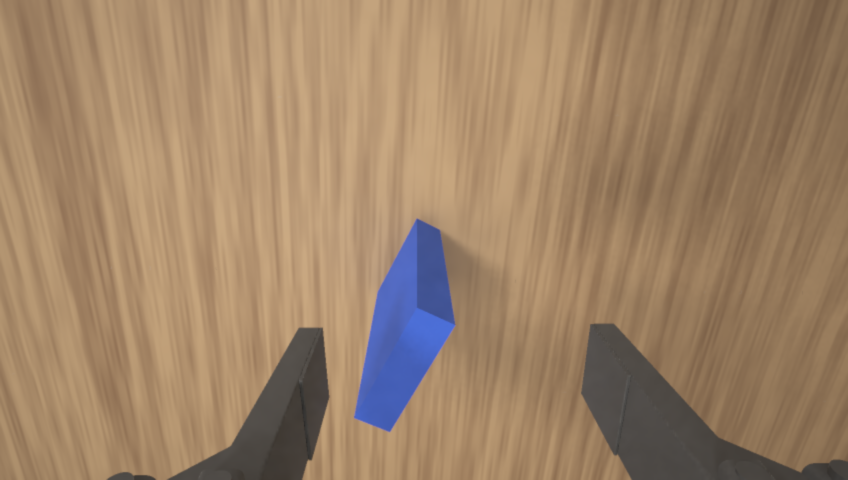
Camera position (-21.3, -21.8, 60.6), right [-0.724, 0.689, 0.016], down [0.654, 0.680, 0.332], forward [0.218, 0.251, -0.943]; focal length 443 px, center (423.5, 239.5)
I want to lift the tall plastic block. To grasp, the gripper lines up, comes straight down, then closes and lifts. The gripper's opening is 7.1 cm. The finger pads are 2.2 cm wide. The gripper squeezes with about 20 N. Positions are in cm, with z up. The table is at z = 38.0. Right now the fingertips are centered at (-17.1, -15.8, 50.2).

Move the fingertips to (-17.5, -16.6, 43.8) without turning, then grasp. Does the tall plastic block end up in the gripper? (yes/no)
no
